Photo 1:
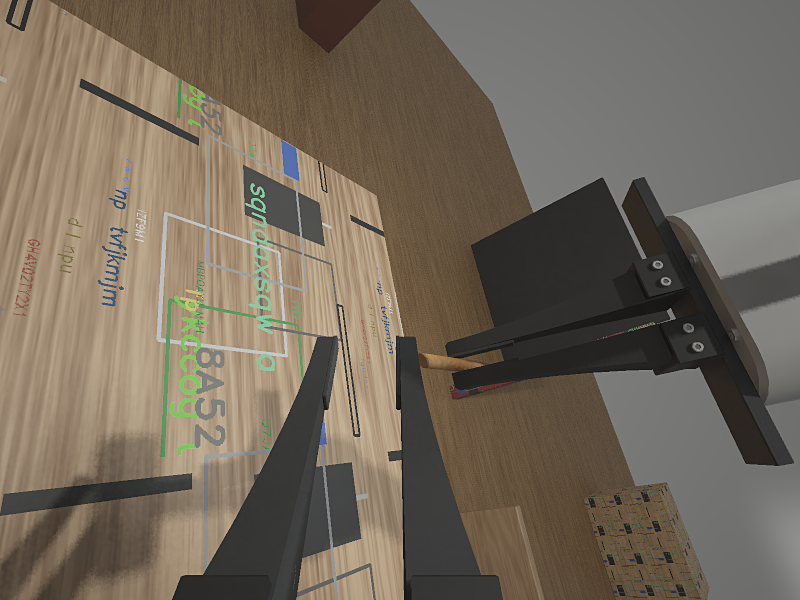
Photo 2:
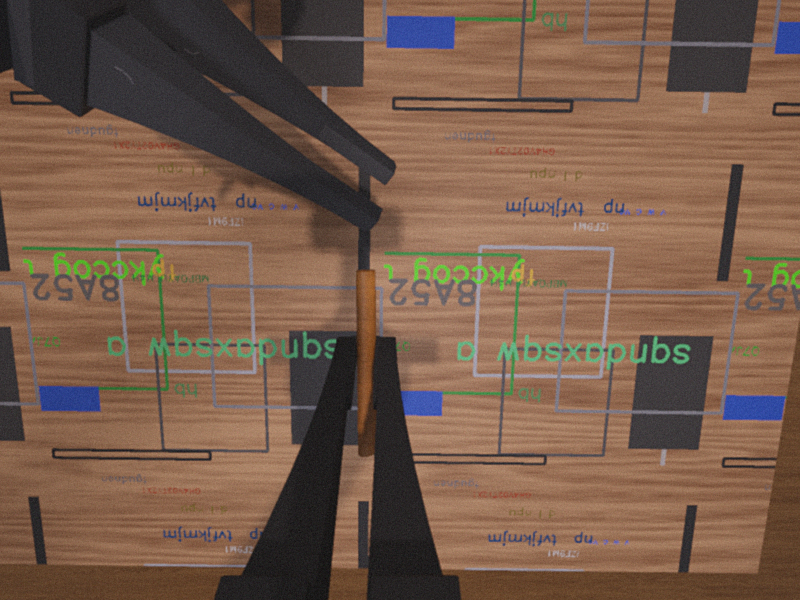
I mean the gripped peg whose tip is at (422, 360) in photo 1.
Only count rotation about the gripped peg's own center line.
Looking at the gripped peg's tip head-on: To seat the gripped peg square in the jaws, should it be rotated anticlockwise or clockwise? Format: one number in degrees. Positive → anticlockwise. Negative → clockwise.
-29
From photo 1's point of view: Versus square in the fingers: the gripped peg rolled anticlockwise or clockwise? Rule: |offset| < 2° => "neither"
Anticlockwise
